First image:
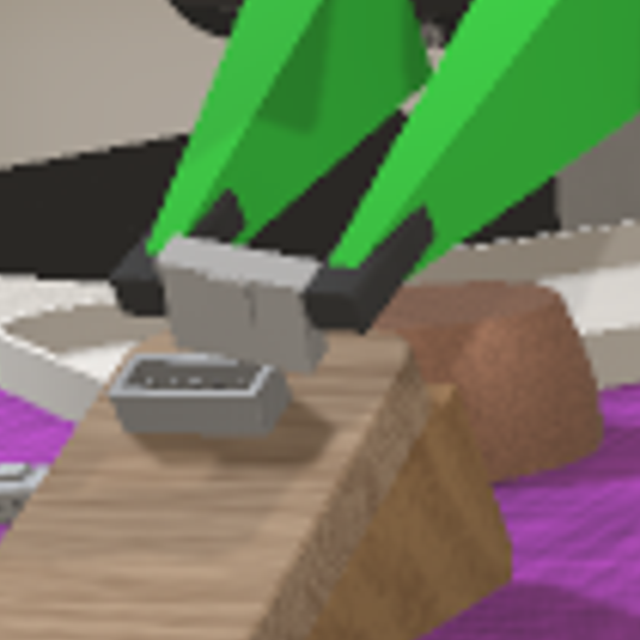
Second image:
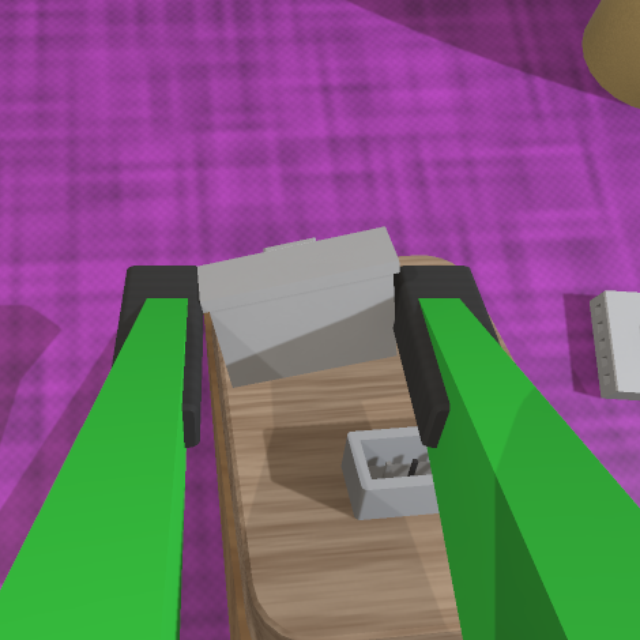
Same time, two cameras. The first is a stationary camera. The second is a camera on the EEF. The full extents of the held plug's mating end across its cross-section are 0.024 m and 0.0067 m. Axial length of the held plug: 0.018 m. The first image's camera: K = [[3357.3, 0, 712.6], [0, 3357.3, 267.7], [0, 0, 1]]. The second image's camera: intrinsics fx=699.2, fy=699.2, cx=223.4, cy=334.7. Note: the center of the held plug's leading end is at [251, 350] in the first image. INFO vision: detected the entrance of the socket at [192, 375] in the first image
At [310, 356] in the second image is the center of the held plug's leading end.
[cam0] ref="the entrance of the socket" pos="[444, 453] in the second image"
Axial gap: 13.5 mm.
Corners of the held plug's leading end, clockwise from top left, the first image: [192, 323], [328, 350], [311, 376], [174, 349]
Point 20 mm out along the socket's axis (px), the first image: [154, 280]
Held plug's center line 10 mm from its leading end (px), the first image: [244, 302]
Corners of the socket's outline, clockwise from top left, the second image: [360, 440], [512, 428], [530, 466], [371, 479]
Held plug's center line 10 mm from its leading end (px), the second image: [301, 308]
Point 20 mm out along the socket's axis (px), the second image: [477, 363]
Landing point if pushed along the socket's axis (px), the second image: [303, 414]
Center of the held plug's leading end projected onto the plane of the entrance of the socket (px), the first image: [276, 414]
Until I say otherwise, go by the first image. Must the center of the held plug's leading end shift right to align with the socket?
No
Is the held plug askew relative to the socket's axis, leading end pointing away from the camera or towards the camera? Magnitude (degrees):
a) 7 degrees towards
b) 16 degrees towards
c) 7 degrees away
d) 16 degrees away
c
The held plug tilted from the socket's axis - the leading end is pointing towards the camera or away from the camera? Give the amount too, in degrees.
7 degrees away
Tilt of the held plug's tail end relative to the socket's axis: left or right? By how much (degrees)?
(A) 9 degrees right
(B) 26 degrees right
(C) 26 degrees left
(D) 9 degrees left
A
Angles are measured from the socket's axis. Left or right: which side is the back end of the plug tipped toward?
Right
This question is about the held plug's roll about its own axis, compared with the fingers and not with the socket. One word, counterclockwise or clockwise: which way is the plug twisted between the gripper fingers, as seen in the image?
counterclockwise
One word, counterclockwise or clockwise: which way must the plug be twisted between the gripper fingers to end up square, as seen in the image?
clockwise
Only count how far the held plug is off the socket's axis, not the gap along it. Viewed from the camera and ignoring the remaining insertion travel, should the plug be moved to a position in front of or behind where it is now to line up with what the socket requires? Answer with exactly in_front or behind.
behind
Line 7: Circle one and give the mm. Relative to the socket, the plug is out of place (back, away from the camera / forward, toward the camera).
Forward, toward the camera, 20 mm
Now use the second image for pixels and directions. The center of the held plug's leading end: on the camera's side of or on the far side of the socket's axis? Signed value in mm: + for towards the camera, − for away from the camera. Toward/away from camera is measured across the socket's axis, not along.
0
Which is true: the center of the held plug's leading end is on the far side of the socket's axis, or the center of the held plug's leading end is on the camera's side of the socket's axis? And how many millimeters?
0 mm
